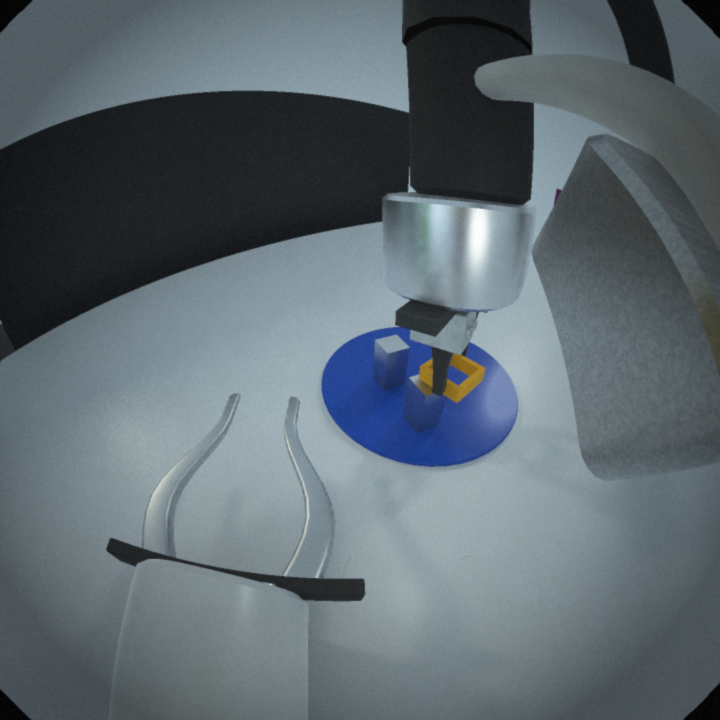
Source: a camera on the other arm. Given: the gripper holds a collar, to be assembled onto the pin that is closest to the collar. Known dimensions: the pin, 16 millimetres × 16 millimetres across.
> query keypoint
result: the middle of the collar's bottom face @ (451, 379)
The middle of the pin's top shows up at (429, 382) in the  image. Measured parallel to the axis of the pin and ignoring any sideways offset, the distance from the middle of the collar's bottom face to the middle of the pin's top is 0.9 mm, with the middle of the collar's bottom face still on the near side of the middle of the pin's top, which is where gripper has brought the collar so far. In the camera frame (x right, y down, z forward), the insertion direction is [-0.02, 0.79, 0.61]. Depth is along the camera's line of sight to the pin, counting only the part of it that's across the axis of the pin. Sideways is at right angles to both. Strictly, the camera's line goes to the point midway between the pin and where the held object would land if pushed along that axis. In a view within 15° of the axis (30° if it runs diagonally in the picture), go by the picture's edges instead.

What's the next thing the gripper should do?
Tilt the collar's top 3 degrees right, pivoting on its bottom. Twist it 15 degrees clockwise, as seen from its top. Shift the collar 11 mm left and 6 mm to the near side. Then push it straight on.
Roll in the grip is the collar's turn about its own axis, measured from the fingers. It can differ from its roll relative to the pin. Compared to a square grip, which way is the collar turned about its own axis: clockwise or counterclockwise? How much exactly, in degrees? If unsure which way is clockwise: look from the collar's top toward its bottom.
15 degrees clockwise
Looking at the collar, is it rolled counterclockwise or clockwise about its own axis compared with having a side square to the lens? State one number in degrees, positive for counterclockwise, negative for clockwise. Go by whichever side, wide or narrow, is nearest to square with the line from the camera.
-28
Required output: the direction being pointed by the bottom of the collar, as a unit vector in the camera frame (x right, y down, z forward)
[0.03, 0.80, 0.60]
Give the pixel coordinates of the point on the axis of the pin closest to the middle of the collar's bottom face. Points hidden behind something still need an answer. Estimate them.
(429, 381)
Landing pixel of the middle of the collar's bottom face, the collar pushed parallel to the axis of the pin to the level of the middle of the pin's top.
(450, 380)
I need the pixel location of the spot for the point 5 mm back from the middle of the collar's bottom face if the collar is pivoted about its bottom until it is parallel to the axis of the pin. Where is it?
(453, 372)
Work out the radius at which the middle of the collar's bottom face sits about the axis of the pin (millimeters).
13
